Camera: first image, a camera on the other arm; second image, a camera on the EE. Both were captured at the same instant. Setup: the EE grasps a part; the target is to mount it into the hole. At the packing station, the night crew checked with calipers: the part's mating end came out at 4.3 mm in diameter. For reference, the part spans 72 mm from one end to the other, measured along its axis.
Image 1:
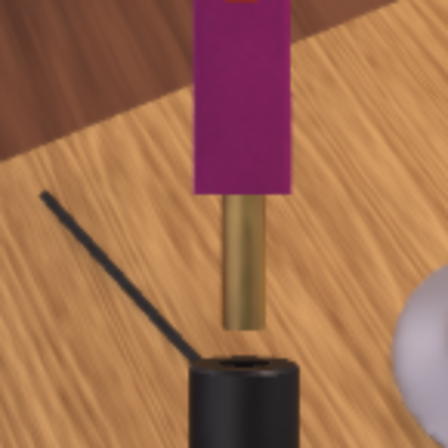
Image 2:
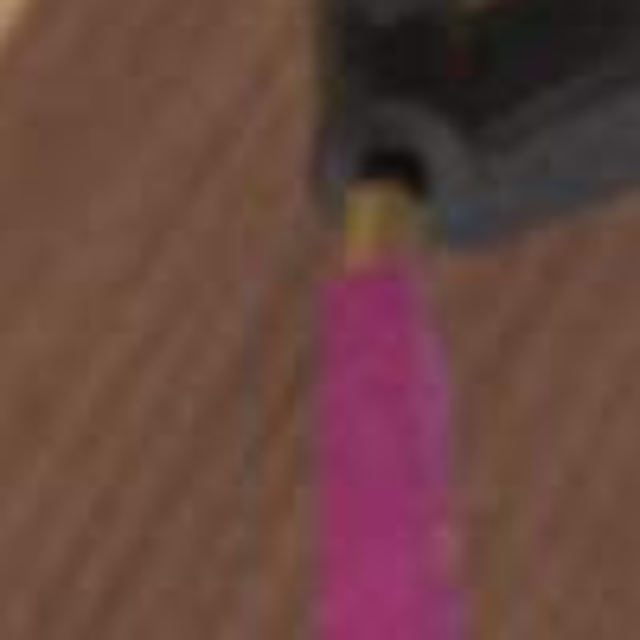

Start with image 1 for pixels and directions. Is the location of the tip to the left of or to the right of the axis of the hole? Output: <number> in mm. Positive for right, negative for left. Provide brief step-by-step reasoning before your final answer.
Tip at [243, 328], hole at [244, 363]
Gap along the axis ≈ 3.2 mm
Pushed straight in, it lands at [243, 361]
Its miss has a component of 0.3 px left
Scale that way ≈ 10.37 px/mm
Offset = 0.3 / 10.37 = 0.0 mm
Final answer: 0.0

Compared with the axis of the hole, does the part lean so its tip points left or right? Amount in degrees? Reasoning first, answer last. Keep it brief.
Tip at [243, 328]
20 mm back along its center line: [242, 122]
If it were straight, that would be at [243, 122]
The difference has a component of 1.4 px left
At about 10.25 px/mm, that's 1.4 / 10.25 = 0.1 mm
Its tail end leans asin(0.1 / 20) = 0° that way
Final answer: 0°
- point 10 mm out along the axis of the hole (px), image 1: [244, 258]
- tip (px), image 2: [381, 209]
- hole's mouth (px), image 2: [394, 178]
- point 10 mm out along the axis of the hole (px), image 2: [397, 266]
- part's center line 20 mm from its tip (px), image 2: [386, 403]
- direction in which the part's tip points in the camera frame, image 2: [-0.03, -0.45, 0.89]
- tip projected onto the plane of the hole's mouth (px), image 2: [380, 182]

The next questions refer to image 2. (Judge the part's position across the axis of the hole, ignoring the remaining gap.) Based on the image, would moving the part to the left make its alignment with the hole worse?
Yes

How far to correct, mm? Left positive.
-0.9 mm

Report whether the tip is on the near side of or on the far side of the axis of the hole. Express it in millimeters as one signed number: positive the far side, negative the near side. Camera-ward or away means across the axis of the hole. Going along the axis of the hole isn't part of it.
0.2
